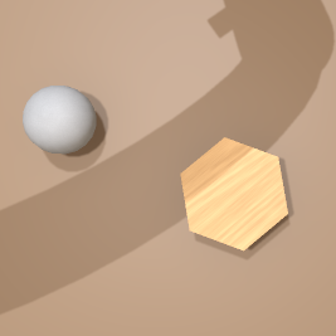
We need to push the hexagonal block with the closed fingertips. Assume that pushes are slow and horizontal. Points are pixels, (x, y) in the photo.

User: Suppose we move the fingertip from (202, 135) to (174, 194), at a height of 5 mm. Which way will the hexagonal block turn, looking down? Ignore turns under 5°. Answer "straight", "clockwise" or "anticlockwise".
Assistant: anticlockwise
